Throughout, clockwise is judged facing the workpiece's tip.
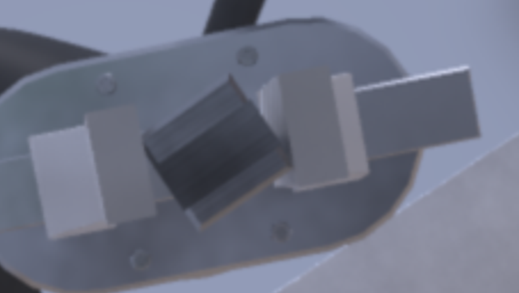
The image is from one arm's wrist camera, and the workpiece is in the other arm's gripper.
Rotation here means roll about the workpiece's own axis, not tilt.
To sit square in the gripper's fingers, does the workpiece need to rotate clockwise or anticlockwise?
Clockwise
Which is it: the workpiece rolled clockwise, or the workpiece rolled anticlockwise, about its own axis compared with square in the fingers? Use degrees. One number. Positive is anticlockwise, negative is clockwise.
24
